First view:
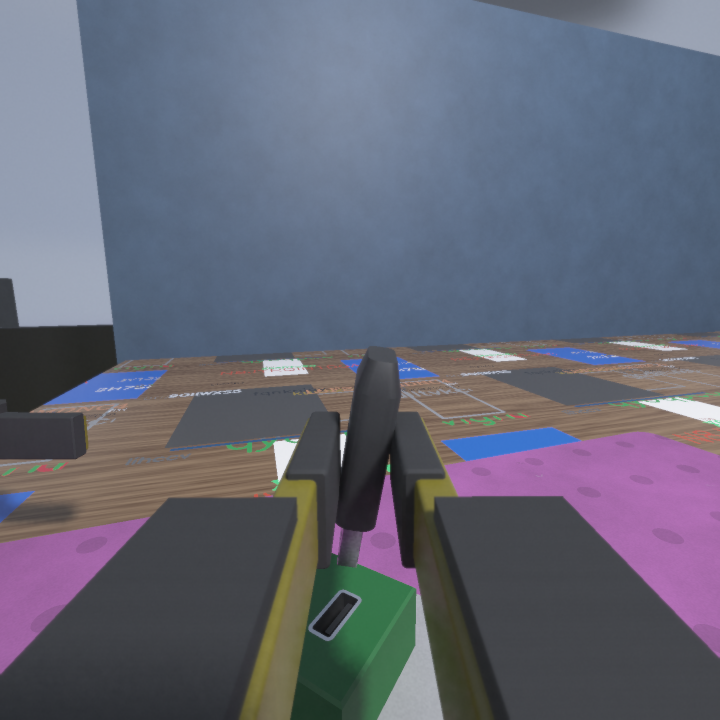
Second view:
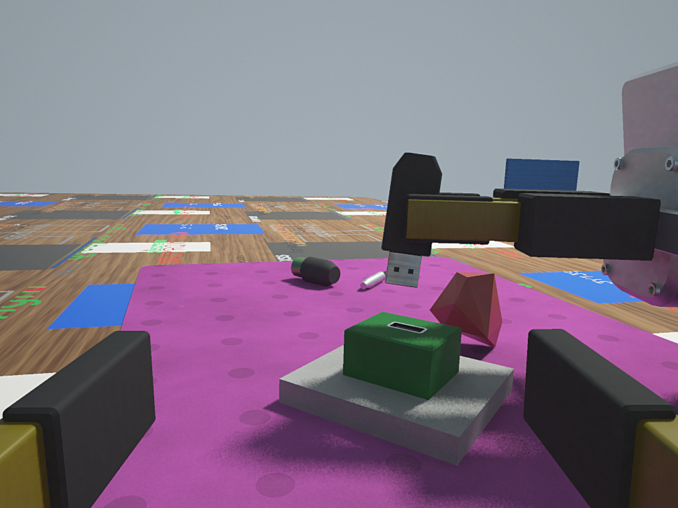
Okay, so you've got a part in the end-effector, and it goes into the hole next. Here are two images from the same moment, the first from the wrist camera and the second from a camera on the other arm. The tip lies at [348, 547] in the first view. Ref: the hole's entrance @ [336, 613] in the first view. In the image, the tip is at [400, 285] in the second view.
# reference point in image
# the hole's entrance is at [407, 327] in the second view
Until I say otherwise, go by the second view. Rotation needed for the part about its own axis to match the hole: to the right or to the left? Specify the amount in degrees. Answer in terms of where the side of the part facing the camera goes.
Left, 31°
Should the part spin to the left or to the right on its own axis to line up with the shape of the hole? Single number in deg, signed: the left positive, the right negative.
31
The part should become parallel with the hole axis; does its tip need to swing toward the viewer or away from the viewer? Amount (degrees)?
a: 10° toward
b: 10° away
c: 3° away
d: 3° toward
b
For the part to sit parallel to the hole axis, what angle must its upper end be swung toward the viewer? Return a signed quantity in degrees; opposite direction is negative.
10
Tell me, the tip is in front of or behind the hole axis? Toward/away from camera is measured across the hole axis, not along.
Behind
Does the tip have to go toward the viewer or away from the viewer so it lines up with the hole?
Toward
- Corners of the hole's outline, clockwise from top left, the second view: [389, 325], [395, 322], [425, 329], [419, 332]
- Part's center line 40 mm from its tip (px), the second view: [416, 179]
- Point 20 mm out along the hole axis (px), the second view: [410, 275]
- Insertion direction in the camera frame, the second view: [-0.03, 0.98, 0.18]
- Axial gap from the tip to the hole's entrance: 15.4 mm
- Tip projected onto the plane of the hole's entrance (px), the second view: [398, 324]
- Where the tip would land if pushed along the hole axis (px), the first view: [348, 603]
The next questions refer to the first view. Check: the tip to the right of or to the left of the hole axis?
Right
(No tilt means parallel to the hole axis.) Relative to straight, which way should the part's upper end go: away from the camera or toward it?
Its upper end should go away from the camera.
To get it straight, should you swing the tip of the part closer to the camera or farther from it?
closer
